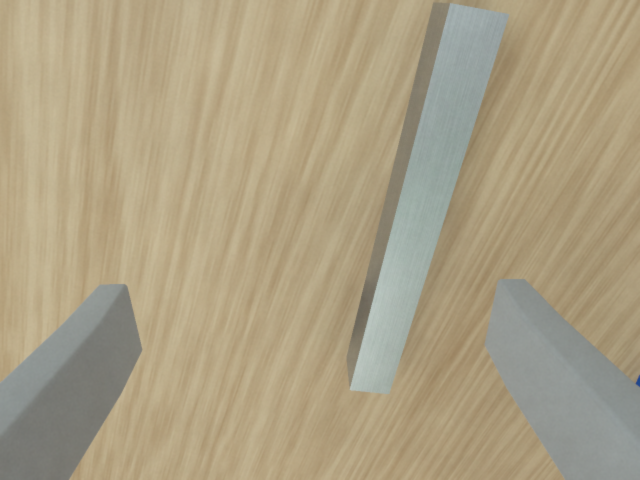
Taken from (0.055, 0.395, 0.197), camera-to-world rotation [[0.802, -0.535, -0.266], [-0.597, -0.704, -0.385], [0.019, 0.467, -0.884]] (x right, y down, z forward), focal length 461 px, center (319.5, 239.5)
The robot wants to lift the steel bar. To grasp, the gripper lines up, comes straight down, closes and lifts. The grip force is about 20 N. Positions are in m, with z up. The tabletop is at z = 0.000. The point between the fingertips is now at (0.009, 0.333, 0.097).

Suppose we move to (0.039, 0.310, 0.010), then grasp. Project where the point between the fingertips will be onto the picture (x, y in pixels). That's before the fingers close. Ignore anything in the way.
(398, 196)

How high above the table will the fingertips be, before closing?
0.010 m

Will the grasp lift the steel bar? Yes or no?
Yes
